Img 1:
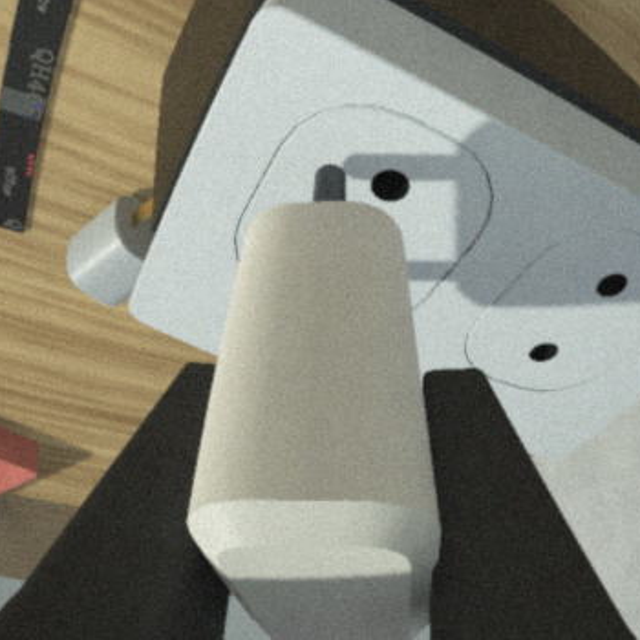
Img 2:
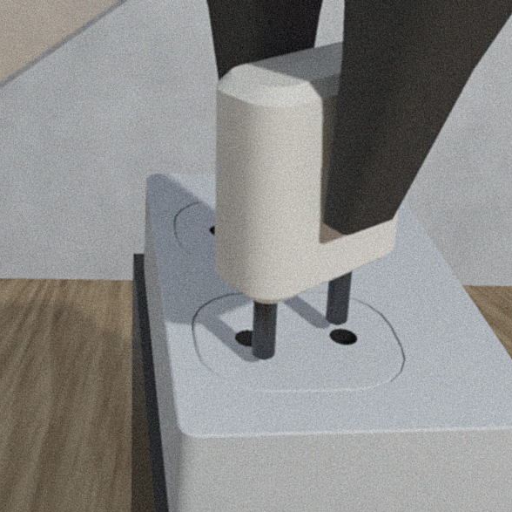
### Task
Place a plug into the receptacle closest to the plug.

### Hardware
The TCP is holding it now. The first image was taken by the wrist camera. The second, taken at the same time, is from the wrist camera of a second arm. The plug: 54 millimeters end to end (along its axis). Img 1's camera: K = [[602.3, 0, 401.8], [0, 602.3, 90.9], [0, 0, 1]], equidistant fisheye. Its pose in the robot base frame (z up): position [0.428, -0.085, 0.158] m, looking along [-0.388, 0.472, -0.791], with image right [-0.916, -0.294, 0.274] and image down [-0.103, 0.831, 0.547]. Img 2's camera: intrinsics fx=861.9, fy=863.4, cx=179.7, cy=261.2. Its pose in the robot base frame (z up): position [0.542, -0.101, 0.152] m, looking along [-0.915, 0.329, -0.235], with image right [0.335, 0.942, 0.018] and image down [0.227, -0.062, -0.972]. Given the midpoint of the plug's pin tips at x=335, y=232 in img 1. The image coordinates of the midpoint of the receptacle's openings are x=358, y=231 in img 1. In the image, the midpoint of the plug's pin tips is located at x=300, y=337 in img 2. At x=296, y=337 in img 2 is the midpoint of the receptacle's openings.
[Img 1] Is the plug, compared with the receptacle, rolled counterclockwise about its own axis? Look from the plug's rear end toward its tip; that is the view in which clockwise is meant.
yes
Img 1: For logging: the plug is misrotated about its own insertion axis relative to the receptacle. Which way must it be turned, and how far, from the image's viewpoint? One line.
clockwise 31 degrees
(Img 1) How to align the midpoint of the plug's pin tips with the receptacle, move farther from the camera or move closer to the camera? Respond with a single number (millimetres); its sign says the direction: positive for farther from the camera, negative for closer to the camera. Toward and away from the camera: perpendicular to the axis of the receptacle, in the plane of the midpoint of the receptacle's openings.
1.7
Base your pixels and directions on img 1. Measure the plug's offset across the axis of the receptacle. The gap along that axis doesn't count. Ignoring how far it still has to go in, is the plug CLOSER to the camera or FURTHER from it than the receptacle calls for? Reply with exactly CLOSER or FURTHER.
CLOSER
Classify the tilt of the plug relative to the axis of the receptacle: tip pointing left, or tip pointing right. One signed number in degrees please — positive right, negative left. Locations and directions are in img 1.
-3
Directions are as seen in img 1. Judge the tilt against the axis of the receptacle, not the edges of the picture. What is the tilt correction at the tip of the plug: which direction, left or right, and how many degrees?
Right, 3°
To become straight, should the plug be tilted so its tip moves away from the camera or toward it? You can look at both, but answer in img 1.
It should be tilted so its tip moves toward the camera.
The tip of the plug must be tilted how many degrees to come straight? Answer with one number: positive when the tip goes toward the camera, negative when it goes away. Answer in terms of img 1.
+2°
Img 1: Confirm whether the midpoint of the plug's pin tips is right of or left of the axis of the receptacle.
left
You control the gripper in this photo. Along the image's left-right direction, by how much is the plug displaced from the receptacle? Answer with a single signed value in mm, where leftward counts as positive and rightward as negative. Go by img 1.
+3.3 mm
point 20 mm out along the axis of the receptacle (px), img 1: x=350, y=331
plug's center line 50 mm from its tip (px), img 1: x=329, y=574
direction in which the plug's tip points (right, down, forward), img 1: [-0.07, -0.40, 0.91]
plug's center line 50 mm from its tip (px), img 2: x=317, y=84
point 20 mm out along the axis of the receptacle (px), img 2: x=309, y=250
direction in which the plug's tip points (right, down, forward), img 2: [0.01, 0.87, 0.49]
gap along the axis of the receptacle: 2.8 mm
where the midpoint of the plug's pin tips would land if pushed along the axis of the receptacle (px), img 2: x=299, y=349
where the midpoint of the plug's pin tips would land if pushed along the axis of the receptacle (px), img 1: x=337, y=220
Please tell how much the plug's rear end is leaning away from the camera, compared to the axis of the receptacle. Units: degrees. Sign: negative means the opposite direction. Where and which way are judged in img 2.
1
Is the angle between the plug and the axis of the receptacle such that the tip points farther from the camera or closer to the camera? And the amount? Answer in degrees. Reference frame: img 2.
closer, 1°
